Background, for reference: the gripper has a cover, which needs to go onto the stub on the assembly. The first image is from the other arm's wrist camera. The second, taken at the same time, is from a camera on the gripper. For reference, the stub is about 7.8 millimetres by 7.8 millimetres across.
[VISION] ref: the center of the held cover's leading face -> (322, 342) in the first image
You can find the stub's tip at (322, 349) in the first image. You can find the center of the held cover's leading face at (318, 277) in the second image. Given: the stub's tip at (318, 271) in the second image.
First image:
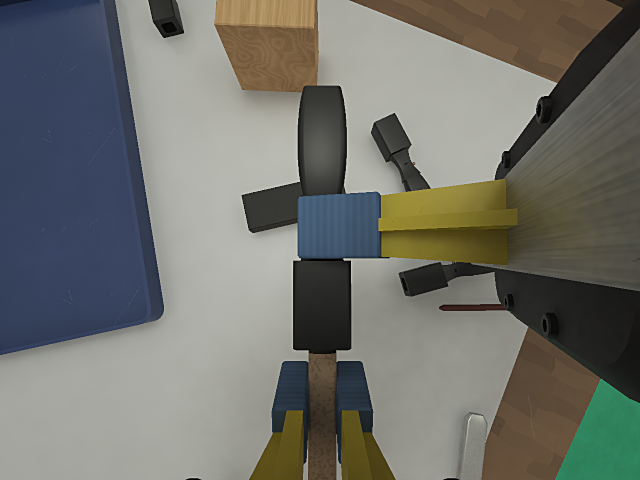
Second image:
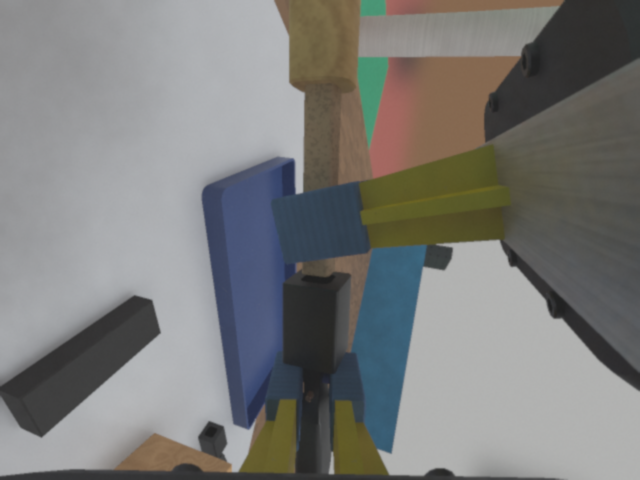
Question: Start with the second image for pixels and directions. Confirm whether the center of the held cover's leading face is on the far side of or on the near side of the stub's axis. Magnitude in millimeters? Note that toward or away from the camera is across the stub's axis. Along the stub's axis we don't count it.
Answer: 0 mm

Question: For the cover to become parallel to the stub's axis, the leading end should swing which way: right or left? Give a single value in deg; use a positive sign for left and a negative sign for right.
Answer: -0.1

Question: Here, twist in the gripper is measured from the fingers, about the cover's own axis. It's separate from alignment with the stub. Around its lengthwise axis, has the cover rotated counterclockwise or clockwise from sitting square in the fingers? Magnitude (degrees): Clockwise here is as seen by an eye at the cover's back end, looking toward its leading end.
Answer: 18.5 degrees counterclockwise
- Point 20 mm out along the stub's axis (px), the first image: (322, 279)
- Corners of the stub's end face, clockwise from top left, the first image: (309, 346), (335, 346), (336, 353), (308, 353)
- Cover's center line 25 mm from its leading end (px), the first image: (322, 255)
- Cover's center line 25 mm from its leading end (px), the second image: (316, 358)
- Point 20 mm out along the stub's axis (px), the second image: (316, 337)
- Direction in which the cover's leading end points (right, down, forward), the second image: [0.03, -0.97, -0.23]
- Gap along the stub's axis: 2 mm
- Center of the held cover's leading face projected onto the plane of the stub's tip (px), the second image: (318, 271)
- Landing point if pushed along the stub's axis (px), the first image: (322, 349)

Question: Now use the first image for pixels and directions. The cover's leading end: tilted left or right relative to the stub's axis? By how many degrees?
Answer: 0.0 degrees
